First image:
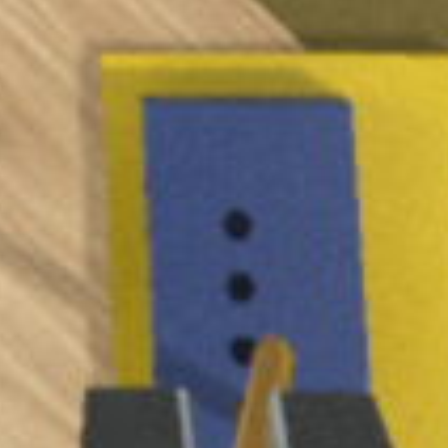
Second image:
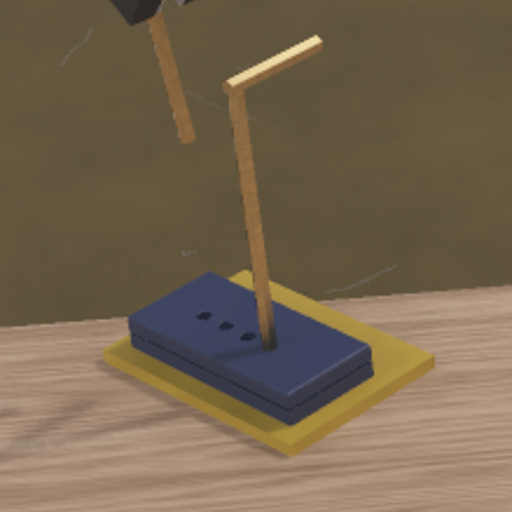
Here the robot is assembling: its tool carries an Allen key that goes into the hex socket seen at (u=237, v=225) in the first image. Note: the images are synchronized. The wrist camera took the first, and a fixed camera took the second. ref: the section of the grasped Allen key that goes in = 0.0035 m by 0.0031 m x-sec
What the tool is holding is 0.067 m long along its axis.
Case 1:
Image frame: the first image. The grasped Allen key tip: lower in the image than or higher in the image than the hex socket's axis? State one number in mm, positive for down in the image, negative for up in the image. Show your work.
Tip at (274,353), hex socket at (237,225)
Gap along the axis ≈ 43.5 mm
Pushed straight in, it lands at (240,254)
Its miss has a component of 29.5 px down in the image
Scale that way ≈ 9.01 px/mm
Offset = 29.5 / 9.01 = 3.3 mm
=> +3.3
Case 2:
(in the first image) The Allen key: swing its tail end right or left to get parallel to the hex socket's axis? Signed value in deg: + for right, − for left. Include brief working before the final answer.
Tip at (274,353)
20 mm back along its center line: (263,414)
If it were straight, that would be at (295,418)
The difference has a component of 31.9 px left
At about 12.55 px/mm, that's 31.9 / 12.55 = 2.5 mm
Its tail end leans asin(2.5 / 20) = 7° that way, so its tip points right
=> +7
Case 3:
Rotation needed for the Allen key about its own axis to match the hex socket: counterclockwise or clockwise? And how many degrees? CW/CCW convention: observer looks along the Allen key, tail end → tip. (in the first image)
Can't tell exactly from this view: somewhere between 26° clockwise and 6° counterclockwise. I'd look again from closer, or from another side.
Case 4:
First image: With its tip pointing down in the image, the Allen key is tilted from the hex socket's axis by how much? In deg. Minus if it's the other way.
0
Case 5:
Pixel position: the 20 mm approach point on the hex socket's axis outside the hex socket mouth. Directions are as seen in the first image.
(250,262)
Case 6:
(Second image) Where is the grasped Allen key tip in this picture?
(188,140)
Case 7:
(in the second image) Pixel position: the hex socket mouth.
(204,315)
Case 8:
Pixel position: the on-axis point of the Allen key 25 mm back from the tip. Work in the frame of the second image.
(159,35)
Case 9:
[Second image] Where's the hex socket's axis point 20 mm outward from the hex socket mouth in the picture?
(192,234)
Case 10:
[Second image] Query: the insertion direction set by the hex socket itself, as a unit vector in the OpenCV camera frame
[0.07, 0.83, 0.56]
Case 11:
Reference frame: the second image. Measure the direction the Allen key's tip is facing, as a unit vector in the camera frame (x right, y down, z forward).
[0.16, 0.76, 0.63]
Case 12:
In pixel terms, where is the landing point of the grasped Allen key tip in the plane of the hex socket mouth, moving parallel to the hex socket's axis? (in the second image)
(214,320)
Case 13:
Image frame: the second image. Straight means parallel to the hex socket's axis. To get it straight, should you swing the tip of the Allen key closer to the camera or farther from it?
closer
